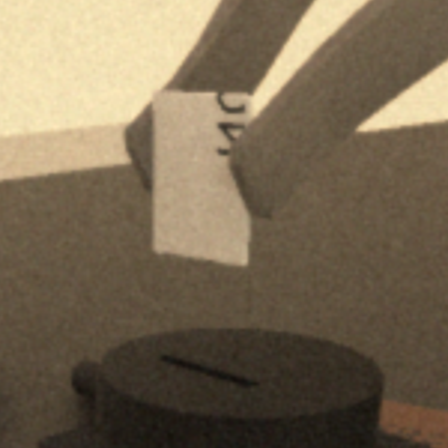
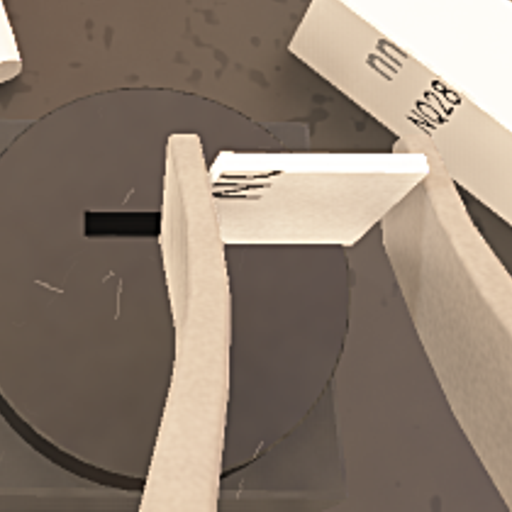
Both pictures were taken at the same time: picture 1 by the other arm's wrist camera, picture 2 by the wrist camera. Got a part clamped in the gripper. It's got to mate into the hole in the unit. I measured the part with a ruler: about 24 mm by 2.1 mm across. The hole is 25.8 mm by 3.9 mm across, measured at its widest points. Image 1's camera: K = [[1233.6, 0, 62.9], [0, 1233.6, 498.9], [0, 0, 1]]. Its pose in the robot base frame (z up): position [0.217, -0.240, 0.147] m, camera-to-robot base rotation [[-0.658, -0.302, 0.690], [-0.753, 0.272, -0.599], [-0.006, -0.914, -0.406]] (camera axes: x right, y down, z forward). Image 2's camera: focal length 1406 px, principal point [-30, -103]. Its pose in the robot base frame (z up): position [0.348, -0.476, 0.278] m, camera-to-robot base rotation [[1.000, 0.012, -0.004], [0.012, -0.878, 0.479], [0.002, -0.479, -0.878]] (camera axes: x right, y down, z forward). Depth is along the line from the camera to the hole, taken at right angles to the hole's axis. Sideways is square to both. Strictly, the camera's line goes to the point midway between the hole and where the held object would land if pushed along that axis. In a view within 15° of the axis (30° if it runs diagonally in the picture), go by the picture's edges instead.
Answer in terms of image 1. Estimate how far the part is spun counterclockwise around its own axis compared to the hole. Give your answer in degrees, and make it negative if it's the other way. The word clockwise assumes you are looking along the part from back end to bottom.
1

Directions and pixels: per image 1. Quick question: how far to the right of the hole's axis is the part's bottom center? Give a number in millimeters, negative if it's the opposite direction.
-2.4

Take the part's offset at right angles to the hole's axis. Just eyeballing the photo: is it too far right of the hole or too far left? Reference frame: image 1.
It's too far left.

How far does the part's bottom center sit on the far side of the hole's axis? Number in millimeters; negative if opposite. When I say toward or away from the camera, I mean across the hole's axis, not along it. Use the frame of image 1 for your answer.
11.7

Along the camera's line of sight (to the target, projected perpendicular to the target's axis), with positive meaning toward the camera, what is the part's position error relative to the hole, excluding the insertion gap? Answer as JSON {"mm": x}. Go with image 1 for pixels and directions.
{"mm": -11.7}

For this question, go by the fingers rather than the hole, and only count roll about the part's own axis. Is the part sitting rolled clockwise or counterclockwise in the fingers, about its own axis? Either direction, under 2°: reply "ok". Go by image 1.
ok

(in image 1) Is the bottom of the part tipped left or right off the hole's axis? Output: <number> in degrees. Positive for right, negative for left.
2

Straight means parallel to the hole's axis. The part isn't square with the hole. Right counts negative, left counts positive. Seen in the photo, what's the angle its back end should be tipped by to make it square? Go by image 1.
-2°

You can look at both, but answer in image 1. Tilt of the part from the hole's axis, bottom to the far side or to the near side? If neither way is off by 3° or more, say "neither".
neither
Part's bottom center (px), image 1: [199, 257]
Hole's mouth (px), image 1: [206, 370]
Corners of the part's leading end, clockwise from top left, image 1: [153, 251], [160, 249], [248, 264], [241, 266]
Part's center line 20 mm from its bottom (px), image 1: [200, 156]
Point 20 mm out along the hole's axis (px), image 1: [211, 272]
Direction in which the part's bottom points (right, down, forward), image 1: [0.03, 0.92, 0.38]
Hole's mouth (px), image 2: [169, 225]
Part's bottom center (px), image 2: [263, 236]
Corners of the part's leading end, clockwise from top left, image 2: [174, 227], [350, 229], [352, 244], [175, 243]
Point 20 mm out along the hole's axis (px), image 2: [188, 185]
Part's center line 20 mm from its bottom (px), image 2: [299, 192]
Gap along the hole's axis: 20.3 mm
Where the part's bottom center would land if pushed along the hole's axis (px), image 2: [237, 272]
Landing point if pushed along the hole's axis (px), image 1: [195, 353]
